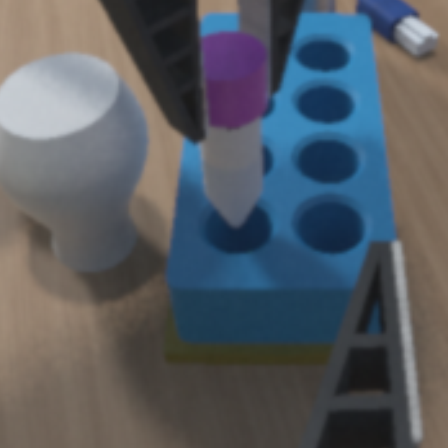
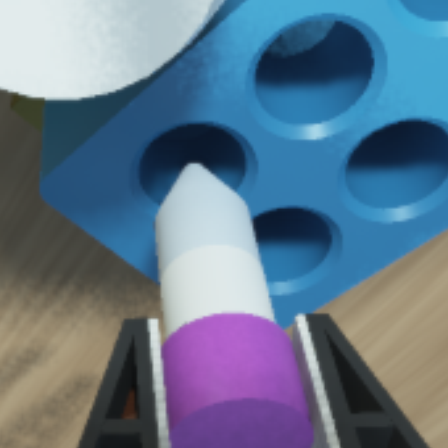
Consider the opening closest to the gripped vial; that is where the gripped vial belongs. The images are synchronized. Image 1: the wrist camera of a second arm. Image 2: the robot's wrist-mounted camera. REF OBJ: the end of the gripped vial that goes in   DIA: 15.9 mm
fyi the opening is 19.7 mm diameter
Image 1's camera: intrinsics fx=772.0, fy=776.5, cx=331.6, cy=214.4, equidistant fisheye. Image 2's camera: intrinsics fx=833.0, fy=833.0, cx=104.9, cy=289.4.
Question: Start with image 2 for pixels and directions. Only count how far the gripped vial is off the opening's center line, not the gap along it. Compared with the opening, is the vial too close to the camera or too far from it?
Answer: Too close

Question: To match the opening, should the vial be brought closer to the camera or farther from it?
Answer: Farther

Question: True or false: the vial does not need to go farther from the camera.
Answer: False
